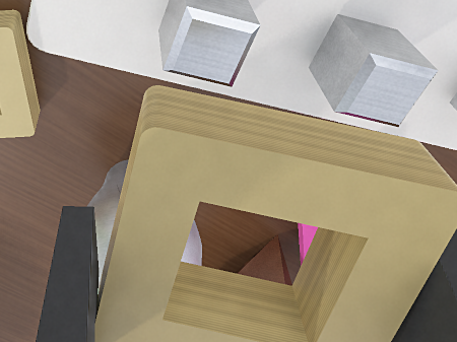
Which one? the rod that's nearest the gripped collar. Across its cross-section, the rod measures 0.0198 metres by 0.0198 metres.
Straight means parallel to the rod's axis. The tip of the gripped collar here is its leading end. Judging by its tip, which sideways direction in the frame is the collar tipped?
Right

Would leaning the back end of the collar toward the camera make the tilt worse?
Yes

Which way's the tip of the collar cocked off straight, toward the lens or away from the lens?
Away

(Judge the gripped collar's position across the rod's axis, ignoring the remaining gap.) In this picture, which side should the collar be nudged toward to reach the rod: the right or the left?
It should be nudged toward the right.

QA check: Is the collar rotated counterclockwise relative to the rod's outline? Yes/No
Yes

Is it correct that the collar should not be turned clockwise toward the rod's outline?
No

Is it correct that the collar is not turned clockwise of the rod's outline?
Yes

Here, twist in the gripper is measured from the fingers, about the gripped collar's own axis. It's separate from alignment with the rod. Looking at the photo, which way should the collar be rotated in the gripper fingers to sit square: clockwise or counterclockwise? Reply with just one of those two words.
counterclockwise

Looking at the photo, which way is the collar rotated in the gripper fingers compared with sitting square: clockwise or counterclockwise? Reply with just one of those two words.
clockwise
